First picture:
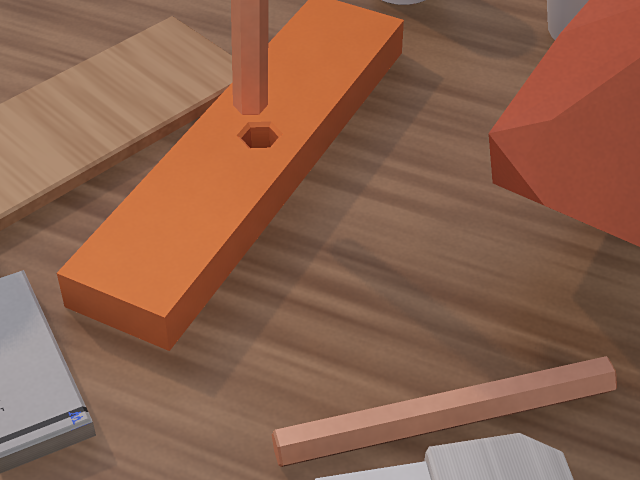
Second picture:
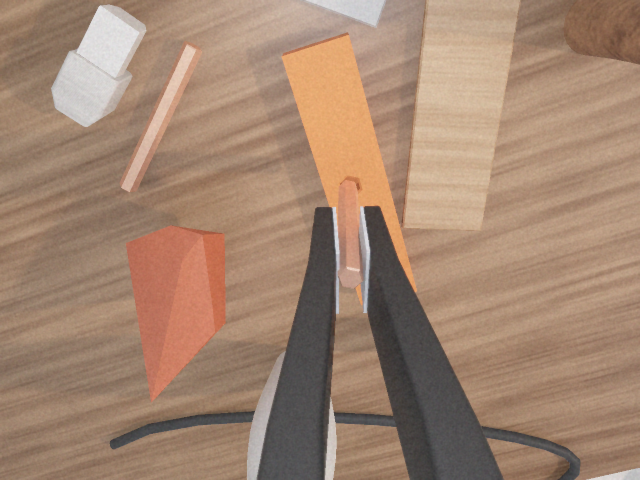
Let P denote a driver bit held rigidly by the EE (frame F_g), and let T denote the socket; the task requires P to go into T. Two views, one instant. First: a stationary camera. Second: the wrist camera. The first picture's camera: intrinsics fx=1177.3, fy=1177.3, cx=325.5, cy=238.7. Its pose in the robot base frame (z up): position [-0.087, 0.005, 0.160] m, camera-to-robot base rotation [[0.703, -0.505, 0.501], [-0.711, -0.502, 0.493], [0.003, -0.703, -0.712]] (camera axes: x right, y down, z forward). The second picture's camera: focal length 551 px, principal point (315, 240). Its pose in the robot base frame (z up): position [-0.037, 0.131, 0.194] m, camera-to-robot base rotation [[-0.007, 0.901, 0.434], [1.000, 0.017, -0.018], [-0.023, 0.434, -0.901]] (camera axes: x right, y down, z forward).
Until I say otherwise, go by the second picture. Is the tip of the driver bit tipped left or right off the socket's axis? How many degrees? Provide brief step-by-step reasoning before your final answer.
Tip at (348, 188)
50 mm back along its center line: (350, 262)
If it were straight, that would be at (353, 256)
The difference has a component of 4.2 px left
At about 3.92 px/mm, that's 4.2 / 3.92 = 1.1 mm
Its tail end leans asin(1.1 / 50) = 1° that way, so its tip points right
Answer: 1° right

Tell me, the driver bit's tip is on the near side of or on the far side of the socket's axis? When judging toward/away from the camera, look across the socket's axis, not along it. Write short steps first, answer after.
The second picture: tip at (348, 188), socket at (350, 186)
The first picture: tip at (250, 106), socket at (259, 134)
Let g be the gap along the axis, d the offset away from the second picture's camera, and s the offset to the right in the second picture
s ≈ -0.7 mm
In the second picture it looks 0.4 mm out along the axis: 0.35 g + 0.94 d + 0.01 s = 0.4
In the first picture it looks 5.4 mm out along the axis: 0.76 g + 0.48 d + 0.43 s = 5.4
Solving: g = 9.5 mm, d = -3.1 mm
Answer: Near side

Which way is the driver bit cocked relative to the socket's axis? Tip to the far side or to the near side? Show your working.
Tip at (348, 188)
50 mm back along its center line: (350, 262)
If it were straight, that would be at (353, 256)
The difference has a component of 5.6 px to the far side
At about 3.47 px/mm, that's 5.6 / 3.47 = 1.6 mm
Its tail end leans asin(1.6 / 50) = 2° that way, so its tip points to the near side
Answer: Near side

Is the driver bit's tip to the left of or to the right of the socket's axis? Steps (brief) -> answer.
Tip at (348, 188), socket at (350, 186)
Gap along the axis ≈ 9.4 mm
Pushed straight in, it lands at (347, 178)
Its miss has a component of 2.1 px left
Scale that way ≈ 2.84 px/mm
Offset = 2.1 / 2.84 = 0.7 mm
Answer: Left

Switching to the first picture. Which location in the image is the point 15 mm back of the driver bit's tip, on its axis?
(249, 41)

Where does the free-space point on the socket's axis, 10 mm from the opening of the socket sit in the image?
(257, 94)

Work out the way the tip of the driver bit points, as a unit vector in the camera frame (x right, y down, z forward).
[-0.04, 0.71, 0.70]

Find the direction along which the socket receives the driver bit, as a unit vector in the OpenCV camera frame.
[0.00, 0.70, 0.71]

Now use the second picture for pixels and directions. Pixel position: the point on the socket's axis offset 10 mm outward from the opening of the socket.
(351, 197)

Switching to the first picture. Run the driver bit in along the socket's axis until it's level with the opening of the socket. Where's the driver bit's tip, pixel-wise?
(252, 144)

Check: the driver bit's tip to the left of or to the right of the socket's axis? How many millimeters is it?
1.5 mm left

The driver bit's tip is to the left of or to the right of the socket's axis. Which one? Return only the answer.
Left

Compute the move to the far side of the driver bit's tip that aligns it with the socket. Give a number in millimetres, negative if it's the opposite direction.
+2.8
